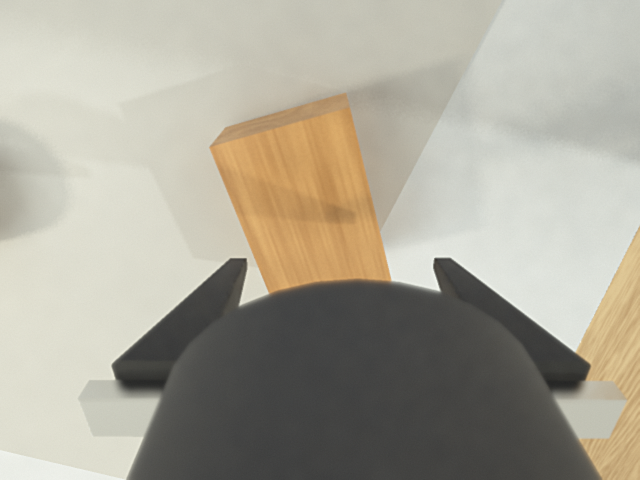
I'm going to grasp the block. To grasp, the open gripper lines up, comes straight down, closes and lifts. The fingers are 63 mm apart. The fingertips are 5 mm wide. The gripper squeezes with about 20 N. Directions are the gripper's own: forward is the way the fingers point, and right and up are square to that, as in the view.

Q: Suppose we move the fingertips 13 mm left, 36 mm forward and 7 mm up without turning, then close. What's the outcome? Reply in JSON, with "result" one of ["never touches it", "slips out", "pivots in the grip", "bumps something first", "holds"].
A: {"result": "holds"}

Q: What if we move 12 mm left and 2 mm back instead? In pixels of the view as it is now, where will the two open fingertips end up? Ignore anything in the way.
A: (209, 264) and (398, 264)

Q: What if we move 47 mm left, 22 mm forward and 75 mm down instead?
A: (167, 374) and (302, 374)

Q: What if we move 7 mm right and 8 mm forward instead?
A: (271, 250) and (448, 250)
